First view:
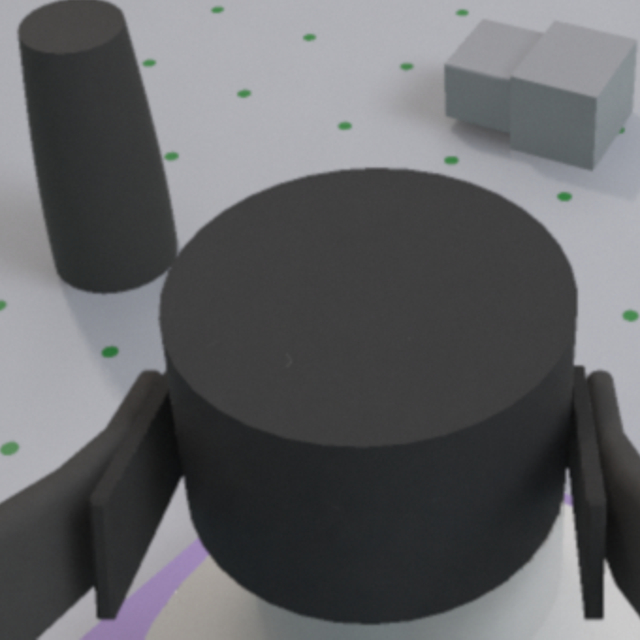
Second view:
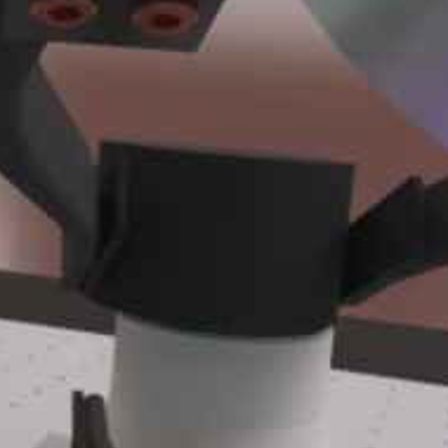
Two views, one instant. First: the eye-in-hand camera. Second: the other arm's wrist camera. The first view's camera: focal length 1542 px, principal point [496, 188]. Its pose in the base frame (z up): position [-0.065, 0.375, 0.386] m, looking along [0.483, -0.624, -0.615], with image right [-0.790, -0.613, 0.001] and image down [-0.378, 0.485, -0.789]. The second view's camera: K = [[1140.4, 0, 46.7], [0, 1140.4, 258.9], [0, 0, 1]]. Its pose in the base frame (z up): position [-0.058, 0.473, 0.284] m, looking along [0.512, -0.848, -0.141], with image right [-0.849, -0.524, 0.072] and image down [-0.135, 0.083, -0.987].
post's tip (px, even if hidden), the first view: [403, 475]
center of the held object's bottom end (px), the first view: [377, 469]
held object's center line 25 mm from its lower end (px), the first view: [370, 310]
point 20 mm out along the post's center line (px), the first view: [397, 353]
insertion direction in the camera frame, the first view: [0.00, 0.79, 0.61]
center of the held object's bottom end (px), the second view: [208, 306]
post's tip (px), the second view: [224, 314]
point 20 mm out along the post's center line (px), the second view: [234, 203]
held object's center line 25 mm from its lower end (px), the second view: [224, 165]
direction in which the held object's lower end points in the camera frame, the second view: [-0.09, 0.99, 0.13]
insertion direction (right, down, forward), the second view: [-0.07, 0.99, 0.14]
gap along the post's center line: 1.4 mm
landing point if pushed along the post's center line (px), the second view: [208, 314]
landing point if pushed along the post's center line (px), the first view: [378, 477]
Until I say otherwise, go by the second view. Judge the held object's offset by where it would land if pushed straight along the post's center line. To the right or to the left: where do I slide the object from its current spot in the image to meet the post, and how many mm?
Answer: To the right, 2.8 mm
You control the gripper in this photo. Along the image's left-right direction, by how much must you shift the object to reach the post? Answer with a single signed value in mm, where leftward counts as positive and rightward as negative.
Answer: -2.8 mm
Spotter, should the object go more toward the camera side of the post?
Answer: No
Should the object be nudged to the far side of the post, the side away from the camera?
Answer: Yes
